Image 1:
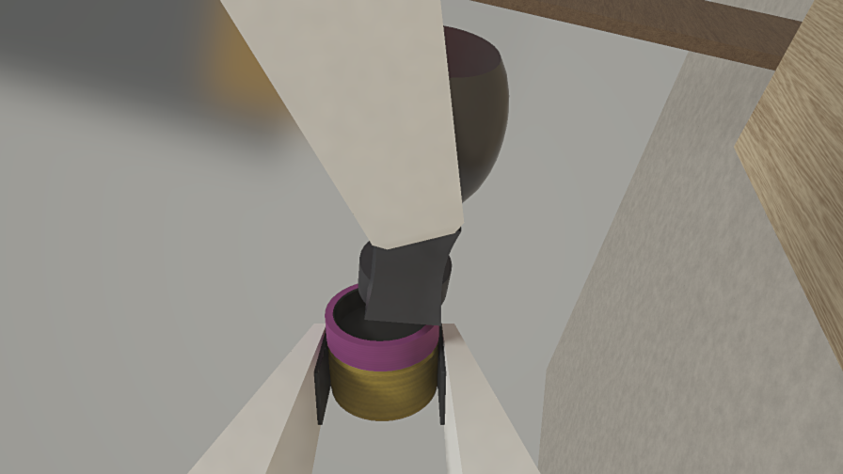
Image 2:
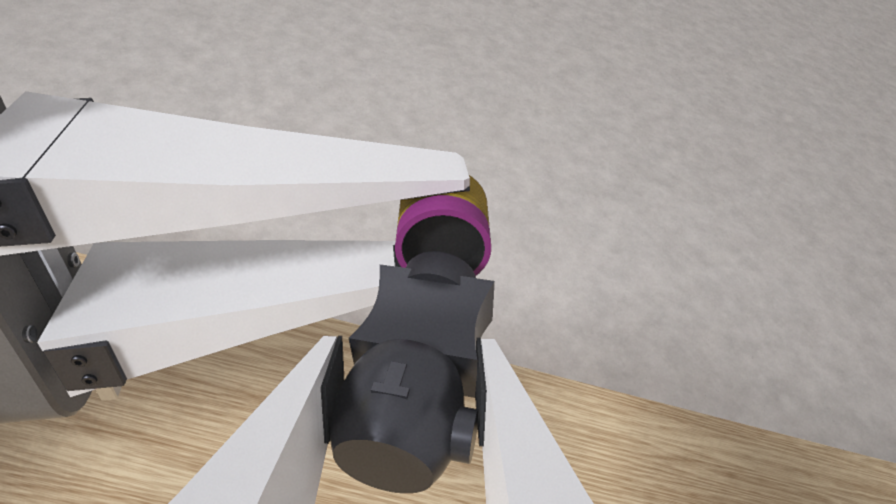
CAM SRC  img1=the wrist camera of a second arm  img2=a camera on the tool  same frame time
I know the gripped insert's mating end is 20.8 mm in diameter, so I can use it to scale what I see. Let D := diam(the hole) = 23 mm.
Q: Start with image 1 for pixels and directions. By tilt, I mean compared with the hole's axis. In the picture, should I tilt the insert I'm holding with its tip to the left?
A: No
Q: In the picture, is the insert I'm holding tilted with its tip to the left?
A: Yes
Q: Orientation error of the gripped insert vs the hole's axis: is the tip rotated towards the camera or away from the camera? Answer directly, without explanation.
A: away
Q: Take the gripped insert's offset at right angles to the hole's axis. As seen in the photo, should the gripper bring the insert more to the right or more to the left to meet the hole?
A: It should bring it more to the left.
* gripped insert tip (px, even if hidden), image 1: (402, 289)
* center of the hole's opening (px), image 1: (382, 310)
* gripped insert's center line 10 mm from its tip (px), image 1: (406, 257)
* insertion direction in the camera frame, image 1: [0.00, 0.88, 0.48]
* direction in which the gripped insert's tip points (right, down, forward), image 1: [-0.11, 0.75, 0.65]
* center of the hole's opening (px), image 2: (443, 249)
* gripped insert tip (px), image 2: (441, 277)
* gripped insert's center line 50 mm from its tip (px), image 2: (392, 434)
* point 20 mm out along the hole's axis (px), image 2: (442, 296)
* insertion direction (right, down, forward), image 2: [0.01, -0.62, 0.79]
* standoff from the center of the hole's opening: 6 mm
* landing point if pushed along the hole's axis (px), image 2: (441, 263)
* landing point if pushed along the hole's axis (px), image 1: (402, 311)
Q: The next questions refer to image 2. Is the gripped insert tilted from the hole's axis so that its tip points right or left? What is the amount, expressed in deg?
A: right, 12°
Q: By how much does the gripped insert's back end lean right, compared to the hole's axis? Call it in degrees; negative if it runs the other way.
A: -12
